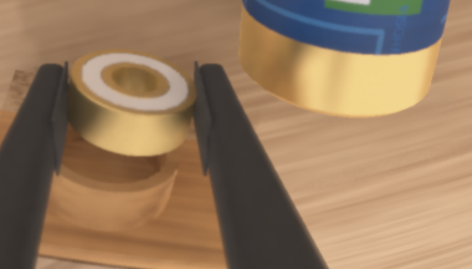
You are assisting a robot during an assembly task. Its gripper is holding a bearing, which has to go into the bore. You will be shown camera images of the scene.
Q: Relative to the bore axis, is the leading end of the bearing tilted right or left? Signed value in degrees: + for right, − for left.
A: 0

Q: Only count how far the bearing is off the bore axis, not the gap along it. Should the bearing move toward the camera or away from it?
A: away

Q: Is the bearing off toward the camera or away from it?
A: toward

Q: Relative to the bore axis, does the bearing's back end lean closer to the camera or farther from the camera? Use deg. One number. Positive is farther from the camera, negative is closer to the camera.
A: 0

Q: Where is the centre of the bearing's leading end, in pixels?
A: (127, 117)

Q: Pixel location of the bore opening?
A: (108, 143)

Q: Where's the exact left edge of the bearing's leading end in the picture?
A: (66, 104)

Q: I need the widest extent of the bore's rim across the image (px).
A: 119

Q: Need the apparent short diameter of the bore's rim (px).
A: 70

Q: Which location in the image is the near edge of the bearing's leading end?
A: (120, 153)

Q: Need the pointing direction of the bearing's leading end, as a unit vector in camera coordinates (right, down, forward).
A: [-0.18, 0.87, 0.46]

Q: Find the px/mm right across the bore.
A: 4.1

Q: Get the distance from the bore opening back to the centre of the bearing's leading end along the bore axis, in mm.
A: 10.5

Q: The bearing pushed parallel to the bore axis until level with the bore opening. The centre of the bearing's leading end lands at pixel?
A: (119, 153)

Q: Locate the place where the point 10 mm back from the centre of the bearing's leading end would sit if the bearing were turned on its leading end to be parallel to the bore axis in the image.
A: (135, 79)

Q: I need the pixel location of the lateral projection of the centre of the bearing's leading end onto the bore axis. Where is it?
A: (115, 107)

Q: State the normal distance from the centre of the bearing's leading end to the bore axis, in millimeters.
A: 4.5
